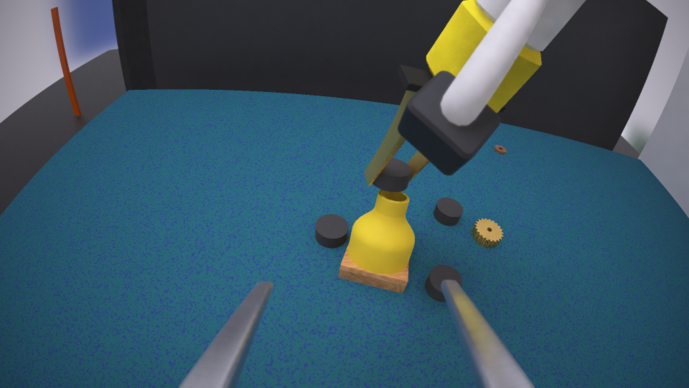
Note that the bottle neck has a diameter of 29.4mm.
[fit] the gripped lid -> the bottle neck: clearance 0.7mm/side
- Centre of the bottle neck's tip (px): (394, 195)
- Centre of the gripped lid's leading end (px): (389, 181)
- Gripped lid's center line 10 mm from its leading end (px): (391, 172)
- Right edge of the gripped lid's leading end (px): (407, 186)
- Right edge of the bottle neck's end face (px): (408, 199)
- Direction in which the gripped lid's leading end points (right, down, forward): [-0.11, 0.83, 0.54]
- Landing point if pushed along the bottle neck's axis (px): (386, 192)
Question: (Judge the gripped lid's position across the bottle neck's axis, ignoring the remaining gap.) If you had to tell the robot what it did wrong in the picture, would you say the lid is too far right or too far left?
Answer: I'd say it's too far left.
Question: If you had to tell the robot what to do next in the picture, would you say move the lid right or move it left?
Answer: I'd say move it right.
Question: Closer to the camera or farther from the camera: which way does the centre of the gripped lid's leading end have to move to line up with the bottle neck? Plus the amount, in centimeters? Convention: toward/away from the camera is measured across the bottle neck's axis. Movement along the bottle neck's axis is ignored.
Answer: Hard to tell from this view: somewhere between 0.60 cm closer and 0.50 cm farther. A closer look or another angle would help.
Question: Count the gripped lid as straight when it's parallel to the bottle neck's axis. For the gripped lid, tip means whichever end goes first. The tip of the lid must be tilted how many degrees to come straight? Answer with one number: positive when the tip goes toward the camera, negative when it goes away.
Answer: +10°
